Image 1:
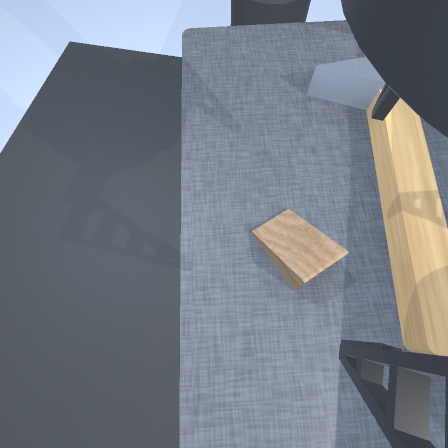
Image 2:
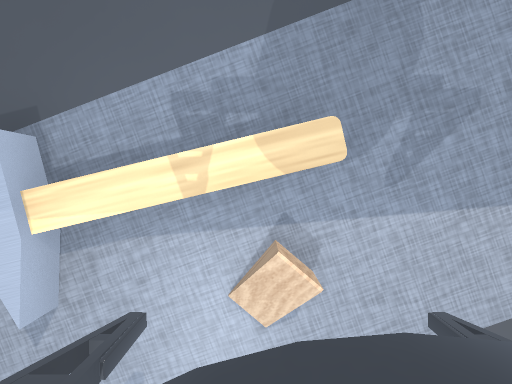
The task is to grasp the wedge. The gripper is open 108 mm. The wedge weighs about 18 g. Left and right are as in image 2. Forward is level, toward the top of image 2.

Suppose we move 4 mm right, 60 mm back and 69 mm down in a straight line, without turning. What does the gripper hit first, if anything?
Nothing
